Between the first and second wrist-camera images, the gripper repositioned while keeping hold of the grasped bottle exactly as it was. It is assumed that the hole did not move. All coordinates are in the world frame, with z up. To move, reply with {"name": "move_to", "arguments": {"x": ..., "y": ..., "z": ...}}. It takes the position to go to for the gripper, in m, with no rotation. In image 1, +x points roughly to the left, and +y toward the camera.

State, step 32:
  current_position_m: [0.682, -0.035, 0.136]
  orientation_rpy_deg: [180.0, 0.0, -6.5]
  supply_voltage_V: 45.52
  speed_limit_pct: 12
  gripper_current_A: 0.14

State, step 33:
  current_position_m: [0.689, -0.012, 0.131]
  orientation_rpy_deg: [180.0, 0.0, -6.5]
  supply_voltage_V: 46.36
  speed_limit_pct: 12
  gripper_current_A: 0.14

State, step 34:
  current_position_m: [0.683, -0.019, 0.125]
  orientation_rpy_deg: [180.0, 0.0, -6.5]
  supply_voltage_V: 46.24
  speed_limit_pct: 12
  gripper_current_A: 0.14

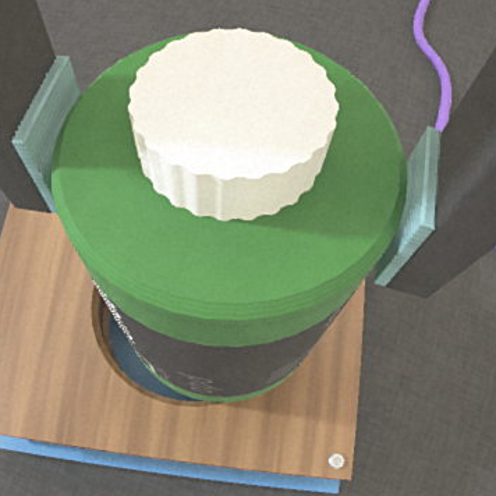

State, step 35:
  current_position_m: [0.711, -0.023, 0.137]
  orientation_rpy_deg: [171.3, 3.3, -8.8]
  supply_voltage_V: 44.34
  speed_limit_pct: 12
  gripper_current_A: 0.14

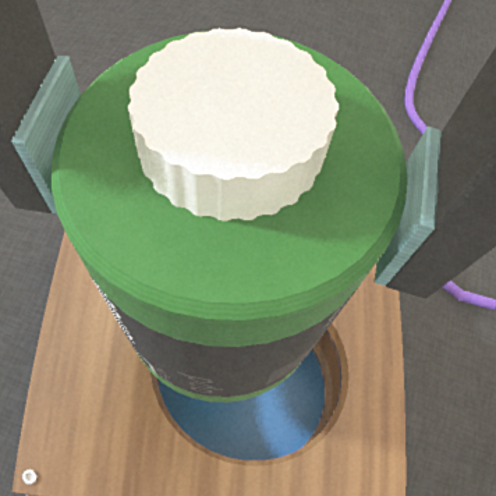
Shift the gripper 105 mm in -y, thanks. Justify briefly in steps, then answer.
Now at [0.711, -0.023, 0.137]
Move by [0.000, -0.105, 0.000]
x: 0.711 + 0.000 = 0.711
y: -0.023 - 0.105 = -0.128
z: 0.137 + 0.000 = 0.137
Answer: {"name": "move_to", "arguments": {"x": 0.711, "y": -0.128, "z": 0.137}}
